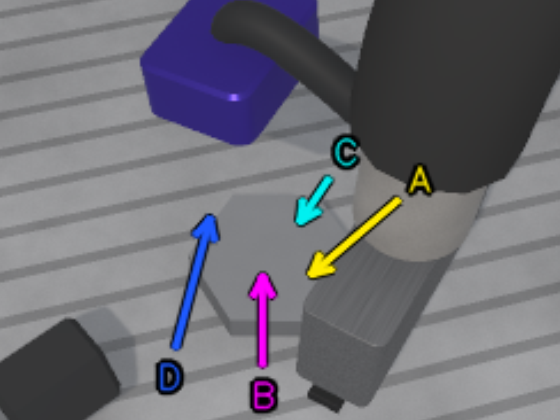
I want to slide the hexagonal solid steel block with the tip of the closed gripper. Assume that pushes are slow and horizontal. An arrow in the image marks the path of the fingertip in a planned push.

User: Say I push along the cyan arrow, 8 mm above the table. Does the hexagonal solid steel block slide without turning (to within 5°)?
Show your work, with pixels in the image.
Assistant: The push goes from (328, 179) to (300, 221).
In the image, it goes mostly down.
The center of mass is at (274, 263).
The push's line passes through the center of mass.
Pushing down, through the center of mass, slides it with almost no turn.
Answer: Yes
